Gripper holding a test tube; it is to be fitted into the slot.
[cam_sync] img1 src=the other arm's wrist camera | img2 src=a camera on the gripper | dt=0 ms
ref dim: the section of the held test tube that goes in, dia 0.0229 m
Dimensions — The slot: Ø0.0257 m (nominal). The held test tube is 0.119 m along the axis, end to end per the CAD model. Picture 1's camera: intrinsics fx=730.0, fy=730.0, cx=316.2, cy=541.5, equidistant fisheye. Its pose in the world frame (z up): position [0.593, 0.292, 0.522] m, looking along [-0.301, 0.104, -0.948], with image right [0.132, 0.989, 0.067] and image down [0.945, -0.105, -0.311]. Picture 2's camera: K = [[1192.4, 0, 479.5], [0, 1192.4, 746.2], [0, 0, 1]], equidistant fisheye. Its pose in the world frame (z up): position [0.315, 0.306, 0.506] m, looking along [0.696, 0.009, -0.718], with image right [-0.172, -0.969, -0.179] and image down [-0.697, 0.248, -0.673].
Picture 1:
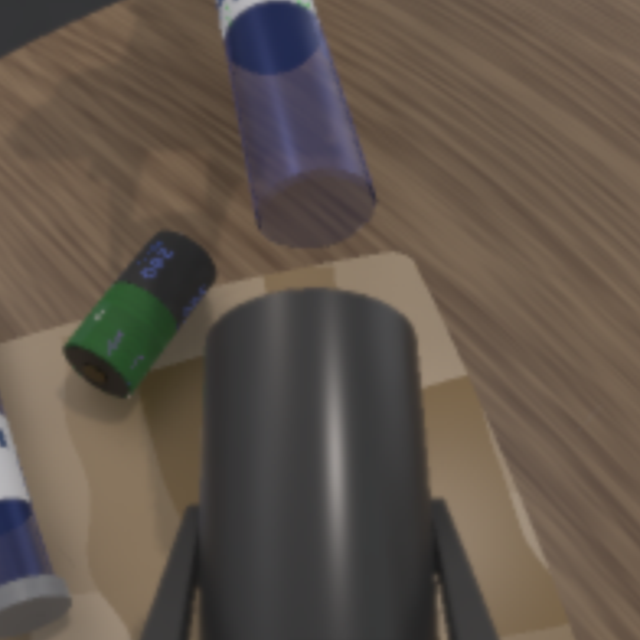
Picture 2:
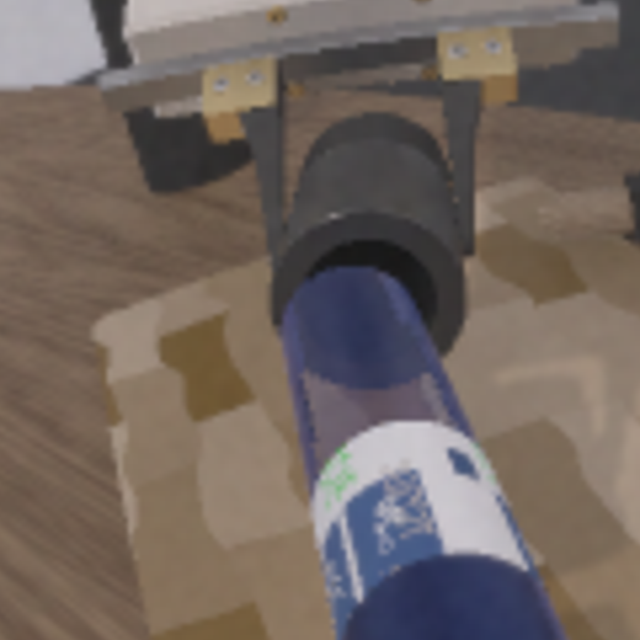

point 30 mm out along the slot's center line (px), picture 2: (365, 369)
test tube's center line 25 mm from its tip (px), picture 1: (296, 128)
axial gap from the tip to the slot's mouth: 25.6 mm
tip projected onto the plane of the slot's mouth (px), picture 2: (353, 275)
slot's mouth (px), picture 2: (368, 303)
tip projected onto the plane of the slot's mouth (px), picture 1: (321, 328)
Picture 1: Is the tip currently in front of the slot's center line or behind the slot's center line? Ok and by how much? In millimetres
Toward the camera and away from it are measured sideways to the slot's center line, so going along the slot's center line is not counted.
6.0 mm in front
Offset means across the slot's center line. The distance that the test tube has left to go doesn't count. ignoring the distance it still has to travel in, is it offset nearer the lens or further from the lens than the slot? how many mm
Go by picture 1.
nearer the lens, 6.0 mm
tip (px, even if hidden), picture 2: (349, 328)
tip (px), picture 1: (317, 214)
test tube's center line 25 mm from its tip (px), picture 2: (368, 390)
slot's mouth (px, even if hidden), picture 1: (311, 346)
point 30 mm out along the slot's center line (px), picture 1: (307, 217)
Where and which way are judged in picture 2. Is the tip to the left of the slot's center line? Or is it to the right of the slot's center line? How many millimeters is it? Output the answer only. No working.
3.0 mm left
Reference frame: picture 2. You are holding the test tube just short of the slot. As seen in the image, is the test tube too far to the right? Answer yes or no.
No
